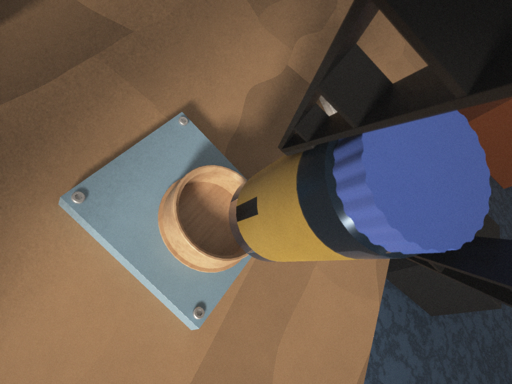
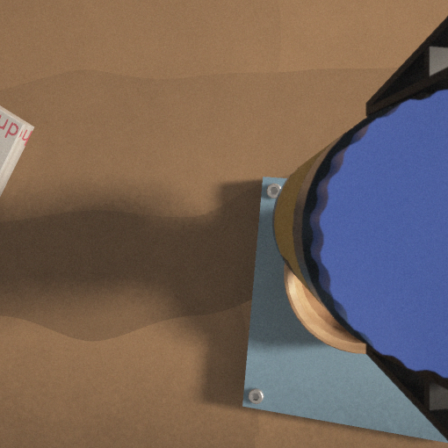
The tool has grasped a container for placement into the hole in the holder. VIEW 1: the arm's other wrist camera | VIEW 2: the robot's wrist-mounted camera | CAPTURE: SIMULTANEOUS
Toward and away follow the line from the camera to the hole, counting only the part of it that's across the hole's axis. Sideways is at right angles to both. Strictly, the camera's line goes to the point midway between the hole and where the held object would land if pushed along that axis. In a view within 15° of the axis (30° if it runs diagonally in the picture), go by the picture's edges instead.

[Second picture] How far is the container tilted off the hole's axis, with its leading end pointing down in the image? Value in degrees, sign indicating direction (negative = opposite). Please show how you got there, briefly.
Leading end at [341, 222]
50 mm back along its center line: [377, 225]
If it were straight, that would be at [321, 221]
The difference has a component of 4.0 px down in the image
At about 4.06 px/mm, that's 4.0 / 4.06 = 1.0 mm
Its back end leans asin(1.0 / 50) = 1° that way, so its leading end points up in the image
Final answer: -1

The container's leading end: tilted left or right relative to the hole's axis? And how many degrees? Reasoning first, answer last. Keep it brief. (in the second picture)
Leading end at [341, 222]
50 mm back along its center line: [377, 225]
If it were straight, that would be at [321, 221]
The difference has a component of 55.5 px right
At about 4.11 px/mm, that's 55.5 / 4.11 = 13.5 mm
Its back end leans asin(13.5 / 50) = 16° that way, so its leading end points left
Final answer: Left, 16 deg

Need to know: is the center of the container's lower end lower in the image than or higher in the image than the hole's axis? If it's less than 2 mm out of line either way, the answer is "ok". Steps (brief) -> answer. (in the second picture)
Leading end at [341, 222], hole at [360, 276]
Gap along the axis ≈ 17.5 mm
Pushed straight in, it lands at [346, 222]
Its miss has a component of 53.8 px up in the image
Scale that way ≈ 2.78 px/mm
Offset = 53.8 / 2.78 = 19.4 mm
Final answer: Higher

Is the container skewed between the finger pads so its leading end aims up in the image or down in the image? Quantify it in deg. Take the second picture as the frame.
Up, 2 deg

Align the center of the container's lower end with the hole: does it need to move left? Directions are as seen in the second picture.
No
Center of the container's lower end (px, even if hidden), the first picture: [269, 217]
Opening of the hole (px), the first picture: [222, 210]
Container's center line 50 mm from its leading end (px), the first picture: [320, 201]
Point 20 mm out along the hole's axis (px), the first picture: [240, 197]
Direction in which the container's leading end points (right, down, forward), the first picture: [-0.37, 0.19, 0.91]
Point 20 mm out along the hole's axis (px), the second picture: [356, 281]
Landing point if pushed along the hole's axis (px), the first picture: [252, 227]

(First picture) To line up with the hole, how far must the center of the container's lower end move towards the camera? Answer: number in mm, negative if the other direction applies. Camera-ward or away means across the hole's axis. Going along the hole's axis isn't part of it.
11.1

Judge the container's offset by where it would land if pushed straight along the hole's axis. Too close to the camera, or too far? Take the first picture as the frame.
Too far.

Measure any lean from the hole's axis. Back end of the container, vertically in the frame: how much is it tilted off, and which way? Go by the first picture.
4°, down
